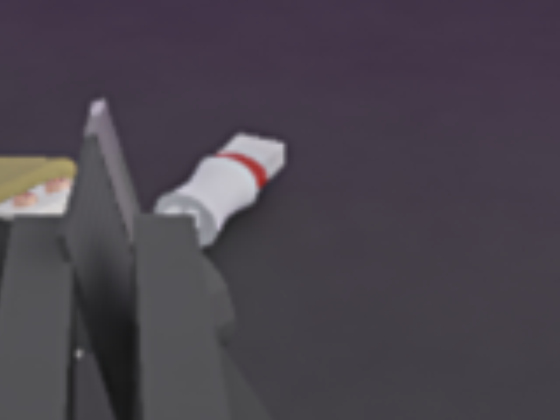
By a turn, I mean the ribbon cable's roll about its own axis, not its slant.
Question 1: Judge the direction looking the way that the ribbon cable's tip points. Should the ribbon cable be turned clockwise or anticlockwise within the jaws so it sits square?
clockwise

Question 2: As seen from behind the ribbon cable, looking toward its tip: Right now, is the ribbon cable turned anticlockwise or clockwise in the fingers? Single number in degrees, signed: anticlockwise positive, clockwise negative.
18
